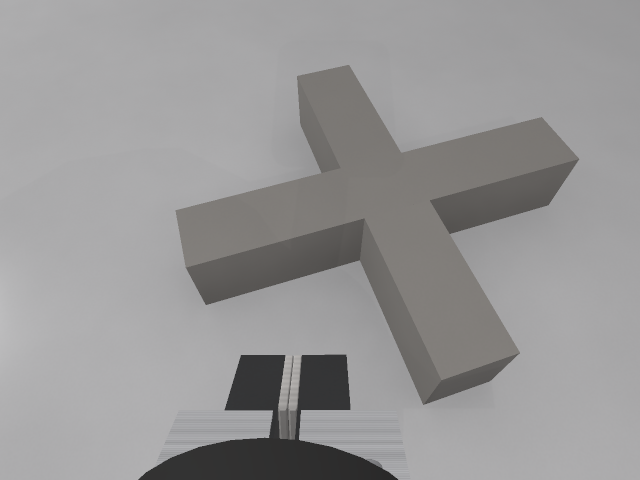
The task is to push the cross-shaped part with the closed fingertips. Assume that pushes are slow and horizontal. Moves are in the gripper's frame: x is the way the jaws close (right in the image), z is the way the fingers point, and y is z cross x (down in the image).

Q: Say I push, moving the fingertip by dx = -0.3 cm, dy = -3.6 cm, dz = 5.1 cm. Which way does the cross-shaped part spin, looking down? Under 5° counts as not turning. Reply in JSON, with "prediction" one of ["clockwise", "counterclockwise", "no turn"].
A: {"prediction": "clockwise"}
